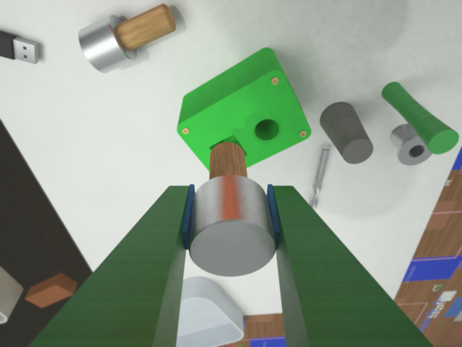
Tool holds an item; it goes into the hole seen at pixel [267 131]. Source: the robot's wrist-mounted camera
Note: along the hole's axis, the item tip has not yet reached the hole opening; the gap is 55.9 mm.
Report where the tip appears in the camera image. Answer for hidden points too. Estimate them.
[227, 155]
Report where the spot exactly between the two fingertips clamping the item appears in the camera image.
[230, 193]
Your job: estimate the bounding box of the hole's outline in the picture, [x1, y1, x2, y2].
[254, 120, 279, 141]
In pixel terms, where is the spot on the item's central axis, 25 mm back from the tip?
[229, 194]
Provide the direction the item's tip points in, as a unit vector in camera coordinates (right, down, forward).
[-0.04, -0.61, 0.79]
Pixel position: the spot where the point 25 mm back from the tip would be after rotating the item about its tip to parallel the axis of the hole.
[228, 195]
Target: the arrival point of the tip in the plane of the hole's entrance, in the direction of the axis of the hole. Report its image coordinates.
[225, 98]
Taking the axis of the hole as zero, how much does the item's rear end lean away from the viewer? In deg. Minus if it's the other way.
-0.9
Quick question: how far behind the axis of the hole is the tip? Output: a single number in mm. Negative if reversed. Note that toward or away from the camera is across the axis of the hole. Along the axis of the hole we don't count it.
-26
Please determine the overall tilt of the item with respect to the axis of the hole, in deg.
1.3
